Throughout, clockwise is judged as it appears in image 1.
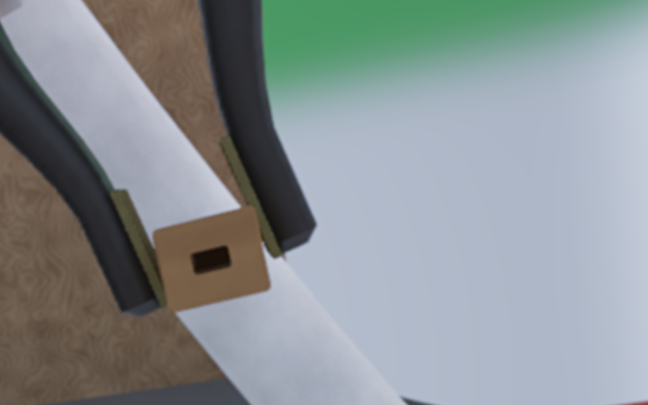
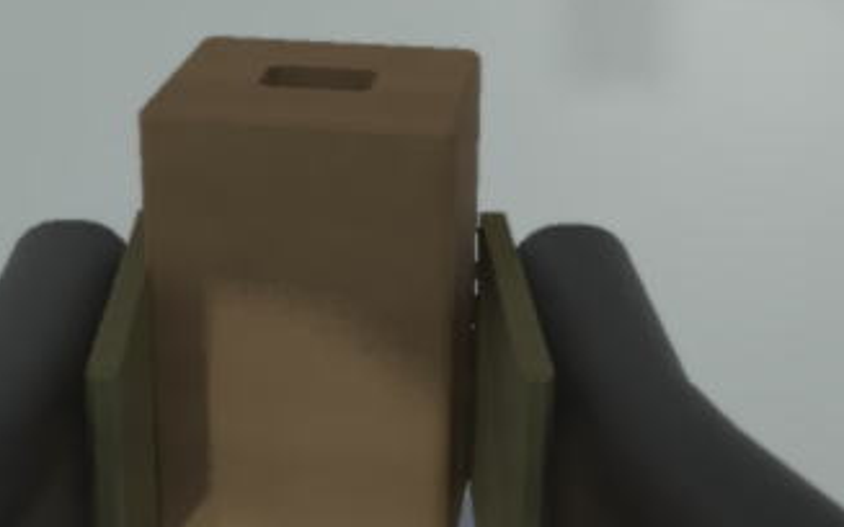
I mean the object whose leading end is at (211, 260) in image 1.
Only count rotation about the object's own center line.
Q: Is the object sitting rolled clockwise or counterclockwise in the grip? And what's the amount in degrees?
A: clockwise, 11°
